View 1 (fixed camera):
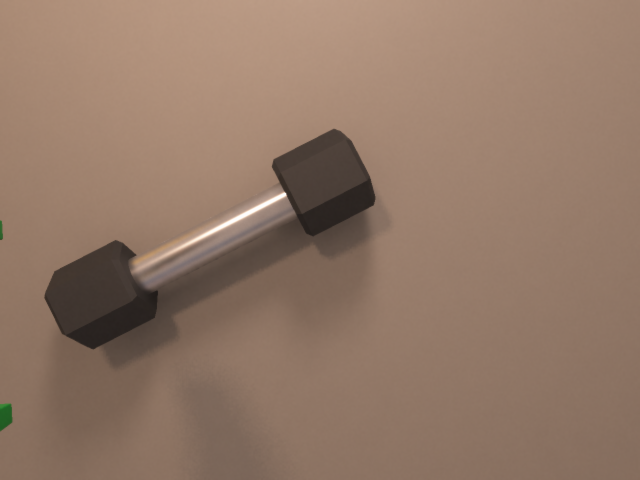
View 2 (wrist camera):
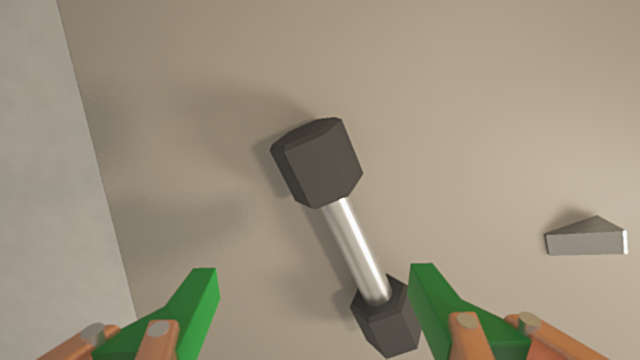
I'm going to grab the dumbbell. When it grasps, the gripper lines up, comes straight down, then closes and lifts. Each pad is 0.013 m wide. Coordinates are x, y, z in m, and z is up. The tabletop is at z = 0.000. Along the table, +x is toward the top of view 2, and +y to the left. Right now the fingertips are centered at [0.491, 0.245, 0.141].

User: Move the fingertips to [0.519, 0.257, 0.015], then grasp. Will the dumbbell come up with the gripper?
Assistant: No
